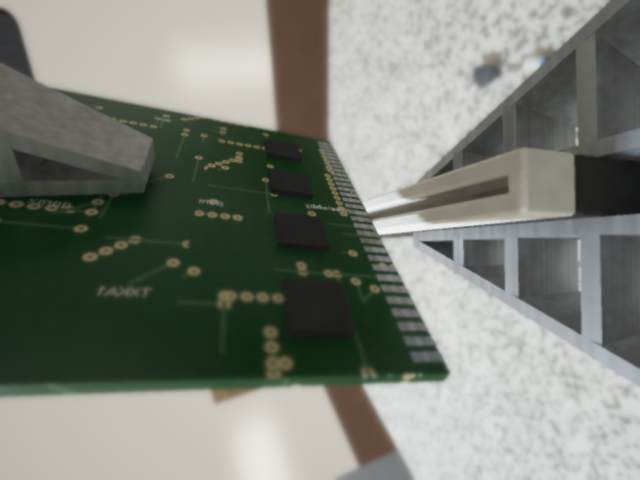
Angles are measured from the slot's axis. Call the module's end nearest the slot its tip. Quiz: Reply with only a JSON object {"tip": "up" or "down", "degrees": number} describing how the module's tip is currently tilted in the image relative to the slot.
{"tip": "down", "degrees": 5}

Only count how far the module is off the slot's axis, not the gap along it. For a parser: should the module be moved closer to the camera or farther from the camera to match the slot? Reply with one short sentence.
It should be moved farther from the camera.

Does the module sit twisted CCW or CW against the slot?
It sits twisted 40° CW.
